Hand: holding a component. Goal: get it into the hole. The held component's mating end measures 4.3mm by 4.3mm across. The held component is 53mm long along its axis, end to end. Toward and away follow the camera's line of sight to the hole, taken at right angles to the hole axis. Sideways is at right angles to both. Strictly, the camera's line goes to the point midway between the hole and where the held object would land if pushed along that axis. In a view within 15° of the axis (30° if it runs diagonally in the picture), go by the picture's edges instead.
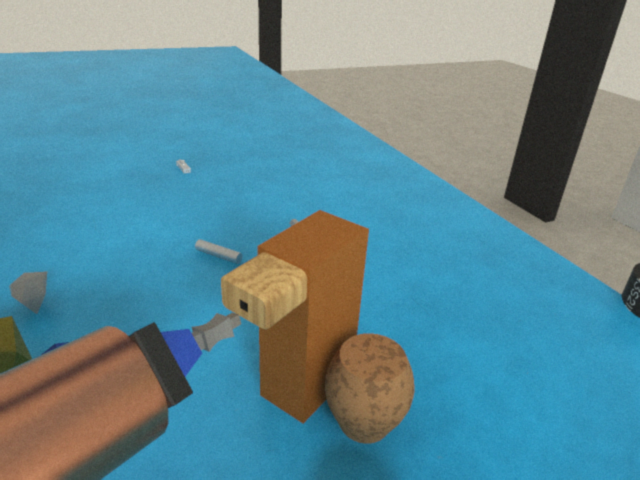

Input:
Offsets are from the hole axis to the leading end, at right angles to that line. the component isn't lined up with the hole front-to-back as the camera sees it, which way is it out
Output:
back, away from the camera
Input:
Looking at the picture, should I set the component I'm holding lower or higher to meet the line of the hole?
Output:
higher
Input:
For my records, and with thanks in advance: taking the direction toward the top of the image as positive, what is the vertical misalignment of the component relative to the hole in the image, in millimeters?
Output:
-2.5 mm
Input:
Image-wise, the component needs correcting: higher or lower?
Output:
Higher
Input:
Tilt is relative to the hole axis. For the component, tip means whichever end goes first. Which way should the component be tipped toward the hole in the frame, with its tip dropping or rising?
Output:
rising
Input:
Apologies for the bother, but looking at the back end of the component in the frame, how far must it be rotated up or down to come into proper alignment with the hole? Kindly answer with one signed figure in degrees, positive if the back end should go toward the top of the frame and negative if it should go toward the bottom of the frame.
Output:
-5°
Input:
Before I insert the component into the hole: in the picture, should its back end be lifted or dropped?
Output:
Dropped
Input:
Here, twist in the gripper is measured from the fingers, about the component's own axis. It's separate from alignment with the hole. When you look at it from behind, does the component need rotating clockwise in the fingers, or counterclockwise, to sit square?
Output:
counterclockwise
